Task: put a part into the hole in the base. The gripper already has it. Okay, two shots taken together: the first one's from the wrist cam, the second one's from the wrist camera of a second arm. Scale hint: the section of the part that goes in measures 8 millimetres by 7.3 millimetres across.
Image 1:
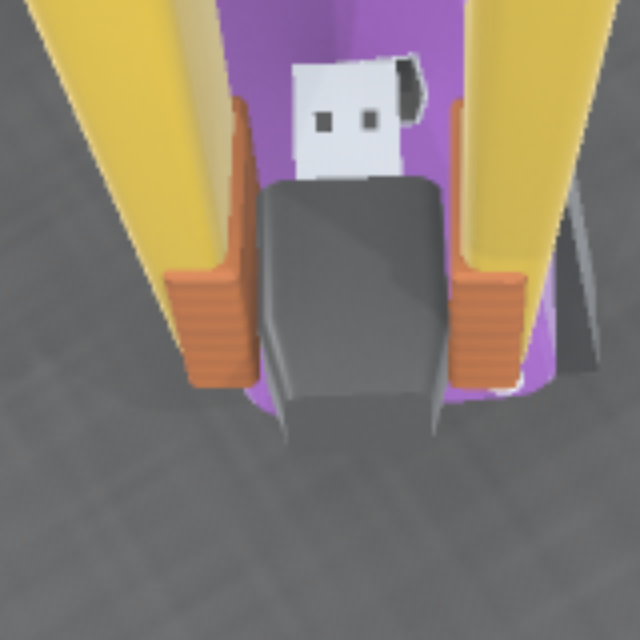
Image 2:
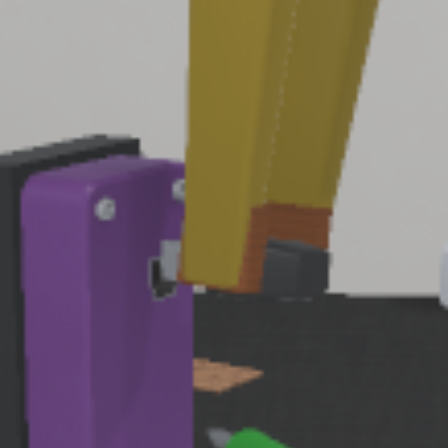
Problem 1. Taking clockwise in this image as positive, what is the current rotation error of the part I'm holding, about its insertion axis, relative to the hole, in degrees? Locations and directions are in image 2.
+10°
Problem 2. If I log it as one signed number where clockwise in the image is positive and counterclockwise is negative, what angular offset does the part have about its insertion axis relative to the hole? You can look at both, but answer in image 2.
10°
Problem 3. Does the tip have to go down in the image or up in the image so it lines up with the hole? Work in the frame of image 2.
down
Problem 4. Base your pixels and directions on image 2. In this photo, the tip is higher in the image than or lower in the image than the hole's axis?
higher
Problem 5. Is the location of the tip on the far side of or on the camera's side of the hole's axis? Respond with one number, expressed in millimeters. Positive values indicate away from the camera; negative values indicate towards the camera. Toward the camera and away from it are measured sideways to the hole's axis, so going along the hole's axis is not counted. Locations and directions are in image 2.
-2.2
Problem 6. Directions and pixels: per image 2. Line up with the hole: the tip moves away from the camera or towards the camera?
away
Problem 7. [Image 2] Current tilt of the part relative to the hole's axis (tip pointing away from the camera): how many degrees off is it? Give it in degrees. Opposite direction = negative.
-2
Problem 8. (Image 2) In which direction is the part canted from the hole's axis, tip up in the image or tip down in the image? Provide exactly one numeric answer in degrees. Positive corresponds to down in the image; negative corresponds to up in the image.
+2
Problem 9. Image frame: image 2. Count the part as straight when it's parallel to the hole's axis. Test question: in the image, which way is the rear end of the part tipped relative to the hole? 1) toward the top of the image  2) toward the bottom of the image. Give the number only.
1
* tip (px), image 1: (346, 92)
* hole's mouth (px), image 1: (371, 95)
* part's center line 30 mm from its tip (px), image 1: (358, 424)
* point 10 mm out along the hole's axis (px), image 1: (371, 199)
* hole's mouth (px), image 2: (165, 276)
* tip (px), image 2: (172, 259)
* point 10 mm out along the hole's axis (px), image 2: (208, 283)
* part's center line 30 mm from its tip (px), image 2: (313, 274)
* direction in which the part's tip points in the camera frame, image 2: [-0.72, -0.15, 0.68]
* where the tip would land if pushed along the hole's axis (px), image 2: (161, 258)
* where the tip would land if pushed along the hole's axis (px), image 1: (347, 65)
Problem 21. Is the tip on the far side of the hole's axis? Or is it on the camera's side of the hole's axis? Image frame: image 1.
camera's side
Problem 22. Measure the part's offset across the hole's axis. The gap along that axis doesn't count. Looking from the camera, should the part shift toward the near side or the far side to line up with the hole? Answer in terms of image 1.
Far side
